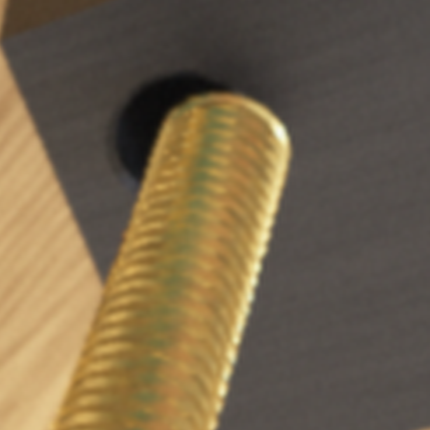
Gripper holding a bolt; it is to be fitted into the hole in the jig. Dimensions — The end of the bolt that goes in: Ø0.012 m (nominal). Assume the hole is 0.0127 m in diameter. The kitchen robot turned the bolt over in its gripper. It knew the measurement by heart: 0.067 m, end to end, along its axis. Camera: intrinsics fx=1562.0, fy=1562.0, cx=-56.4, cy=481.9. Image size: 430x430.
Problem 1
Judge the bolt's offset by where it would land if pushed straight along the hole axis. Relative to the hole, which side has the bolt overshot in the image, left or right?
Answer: Right

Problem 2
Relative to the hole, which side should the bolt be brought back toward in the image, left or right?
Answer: Left

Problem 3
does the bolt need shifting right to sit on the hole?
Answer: no

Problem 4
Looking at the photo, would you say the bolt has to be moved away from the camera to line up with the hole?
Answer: Yes

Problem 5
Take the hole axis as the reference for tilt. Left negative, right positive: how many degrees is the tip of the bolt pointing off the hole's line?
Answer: 12°

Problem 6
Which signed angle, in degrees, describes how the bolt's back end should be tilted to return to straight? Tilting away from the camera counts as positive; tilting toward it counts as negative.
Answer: -6°

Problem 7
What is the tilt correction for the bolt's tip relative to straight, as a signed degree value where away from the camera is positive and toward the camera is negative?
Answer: +6°
